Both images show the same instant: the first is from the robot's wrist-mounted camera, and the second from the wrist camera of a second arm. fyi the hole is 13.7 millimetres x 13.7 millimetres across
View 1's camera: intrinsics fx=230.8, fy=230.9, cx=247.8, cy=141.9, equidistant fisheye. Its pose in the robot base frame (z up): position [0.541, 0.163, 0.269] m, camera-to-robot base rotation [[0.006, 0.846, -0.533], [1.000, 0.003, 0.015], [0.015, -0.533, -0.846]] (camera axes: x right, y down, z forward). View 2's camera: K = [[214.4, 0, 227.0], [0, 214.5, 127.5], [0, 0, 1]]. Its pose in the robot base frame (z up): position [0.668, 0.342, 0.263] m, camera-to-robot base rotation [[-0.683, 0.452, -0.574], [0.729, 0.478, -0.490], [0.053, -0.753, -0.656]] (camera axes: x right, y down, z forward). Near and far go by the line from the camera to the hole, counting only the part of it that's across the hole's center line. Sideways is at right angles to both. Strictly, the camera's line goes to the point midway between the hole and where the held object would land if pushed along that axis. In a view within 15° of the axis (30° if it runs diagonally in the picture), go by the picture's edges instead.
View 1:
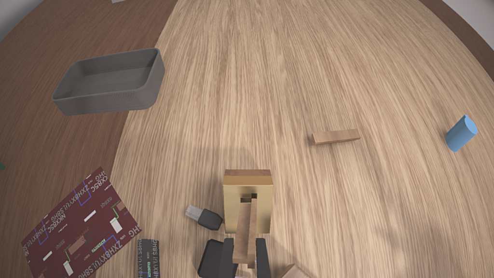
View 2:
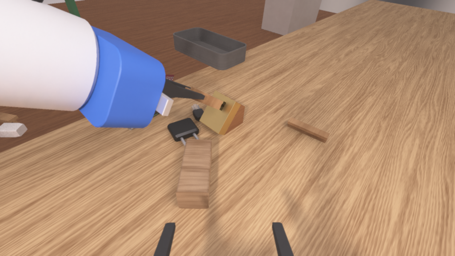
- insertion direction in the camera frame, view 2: [0.49, 0.13, 0.86]
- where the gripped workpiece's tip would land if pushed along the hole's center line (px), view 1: [248, 200]
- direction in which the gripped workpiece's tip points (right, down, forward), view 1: [0.05, -0.31, 0.95]
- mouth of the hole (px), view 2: [220, 104]
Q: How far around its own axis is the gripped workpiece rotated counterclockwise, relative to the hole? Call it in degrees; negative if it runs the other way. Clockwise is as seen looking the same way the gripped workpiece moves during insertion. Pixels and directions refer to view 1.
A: 0
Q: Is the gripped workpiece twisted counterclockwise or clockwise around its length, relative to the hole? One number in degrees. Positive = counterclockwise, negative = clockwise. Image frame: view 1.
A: 0
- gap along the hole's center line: 7.2 mm
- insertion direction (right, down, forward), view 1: [-0.01, -0.31, 0.95]
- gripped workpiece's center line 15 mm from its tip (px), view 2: [211, 100]
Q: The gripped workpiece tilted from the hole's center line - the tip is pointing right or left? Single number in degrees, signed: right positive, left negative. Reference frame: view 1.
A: 4
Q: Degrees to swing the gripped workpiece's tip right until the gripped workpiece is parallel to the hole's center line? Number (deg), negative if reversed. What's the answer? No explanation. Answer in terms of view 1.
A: -4
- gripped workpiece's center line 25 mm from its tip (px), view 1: [247, 224]
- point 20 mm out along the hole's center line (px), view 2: [212, 101]
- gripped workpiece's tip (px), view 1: [248, 205]
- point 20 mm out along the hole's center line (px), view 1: [248, 214]
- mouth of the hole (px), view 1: [248, 200]
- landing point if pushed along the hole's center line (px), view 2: [220, 104]
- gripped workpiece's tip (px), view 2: [217, 103]
